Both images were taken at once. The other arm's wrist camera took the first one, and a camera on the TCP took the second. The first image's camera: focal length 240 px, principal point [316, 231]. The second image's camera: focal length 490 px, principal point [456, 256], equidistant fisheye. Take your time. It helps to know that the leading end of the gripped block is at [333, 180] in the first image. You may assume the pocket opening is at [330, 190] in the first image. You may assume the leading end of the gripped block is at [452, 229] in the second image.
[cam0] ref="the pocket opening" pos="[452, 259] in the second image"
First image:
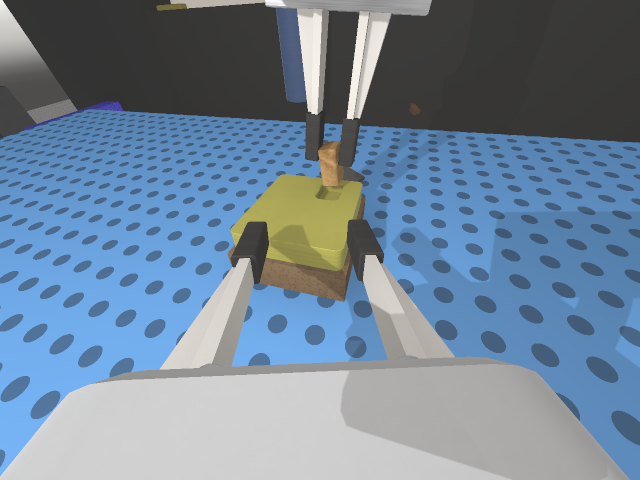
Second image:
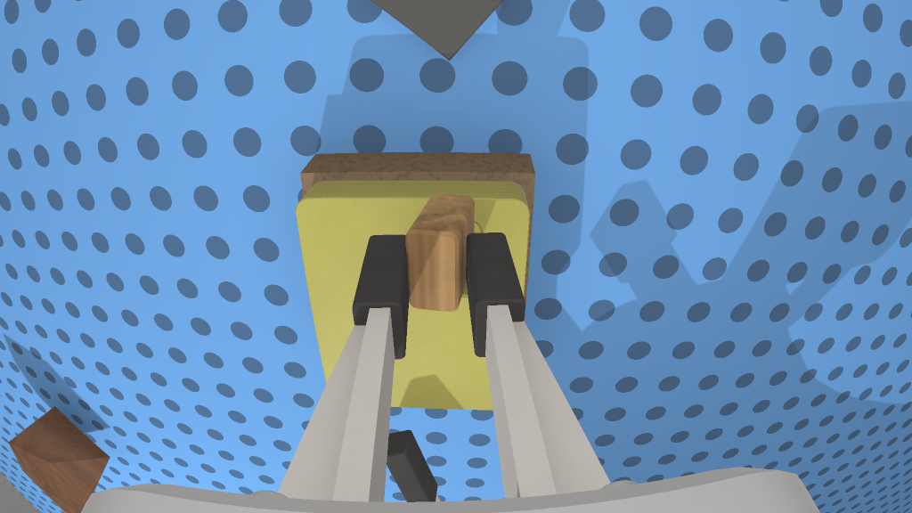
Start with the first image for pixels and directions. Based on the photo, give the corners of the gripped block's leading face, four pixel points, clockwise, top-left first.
[329, 175], [343, 175], [337, 186], [323, 186]
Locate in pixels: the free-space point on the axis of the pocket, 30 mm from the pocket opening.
[330, 152]
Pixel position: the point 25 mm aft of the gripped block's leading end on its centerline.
[330, 149]
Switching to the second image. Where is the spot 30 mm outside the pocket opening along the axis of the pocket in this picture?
[447, 313]
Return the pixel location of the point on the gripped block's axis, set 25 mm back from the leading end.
[434, 267]
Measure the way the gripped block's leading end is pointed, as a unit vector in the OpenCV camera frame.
[0.17, -0.44, 0.88]
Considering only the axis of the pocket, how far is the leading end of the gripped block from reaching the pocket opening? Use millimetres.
2.7 mm
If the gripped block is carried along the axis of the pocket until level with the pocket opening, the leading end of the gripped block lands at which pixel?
[452, 225]
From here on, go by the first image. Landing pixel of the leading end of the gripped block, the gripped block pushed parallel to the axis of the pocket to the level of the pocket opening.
[333, 183]
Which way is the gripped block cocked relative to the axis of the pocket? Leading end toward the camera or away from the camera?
toward
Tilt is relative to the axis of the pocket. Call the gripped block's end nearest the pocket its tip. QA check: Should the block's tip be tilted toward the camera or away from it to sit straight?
The tip should be tilted 3° away from the camera.
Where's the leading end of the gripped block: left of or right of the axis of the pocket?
right
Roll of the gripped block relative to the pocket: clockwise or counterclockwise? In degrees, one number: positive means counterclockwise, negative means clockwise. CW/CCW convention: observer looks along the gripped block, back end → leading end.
0
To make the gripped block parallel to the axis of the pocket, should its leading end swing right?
no
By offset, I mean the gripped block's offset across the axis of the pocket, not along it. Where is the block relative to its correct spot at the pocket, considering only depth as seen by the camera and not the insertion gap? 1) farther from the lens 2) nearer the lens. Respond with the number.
1
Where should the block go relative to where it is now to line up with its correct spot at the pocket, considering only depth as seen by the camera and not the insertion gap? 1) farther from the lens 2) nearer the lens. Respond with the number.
2
